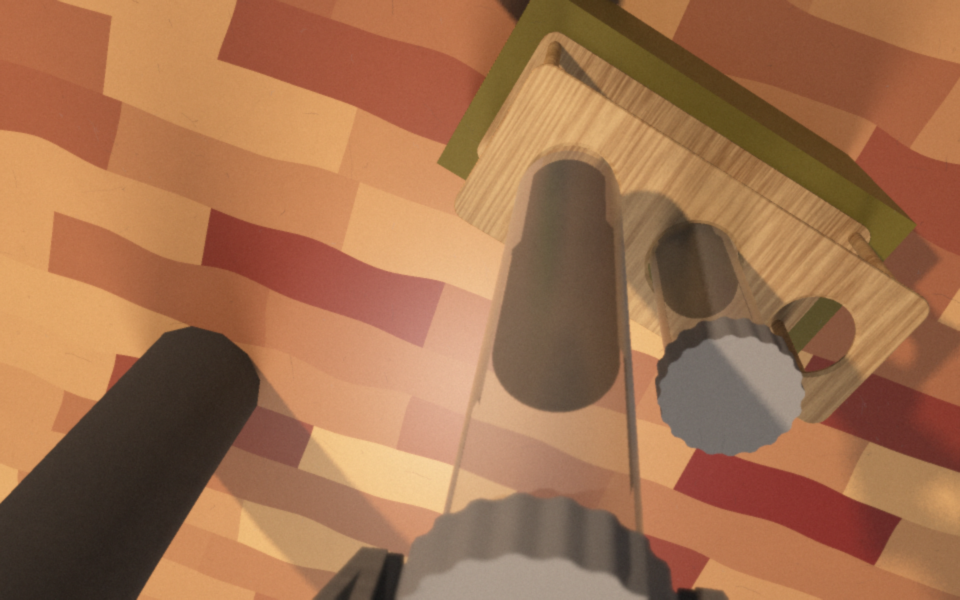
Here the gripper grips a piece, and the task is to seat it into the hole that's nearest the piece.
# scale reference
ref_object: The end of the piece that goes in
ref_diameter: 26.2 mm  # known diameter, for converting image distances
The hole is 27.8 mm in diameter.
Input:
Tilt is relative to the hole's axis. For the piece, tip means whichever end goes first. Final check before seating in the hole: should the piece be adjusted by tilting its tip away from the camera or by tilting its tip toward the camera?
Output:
It should be adjusted by tilting its tip 3° away from the camera.
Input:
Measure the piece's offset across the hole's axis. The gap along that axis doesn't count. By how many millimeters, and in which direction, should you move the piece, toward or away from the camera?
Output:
11.8 mm away from the camera
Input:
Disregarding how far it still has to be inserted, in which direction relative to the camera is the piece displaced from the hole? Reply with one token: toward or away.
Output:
toward
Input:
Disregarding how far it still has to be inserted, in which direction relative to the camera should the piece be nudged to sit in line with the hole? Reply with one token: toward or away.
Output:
away
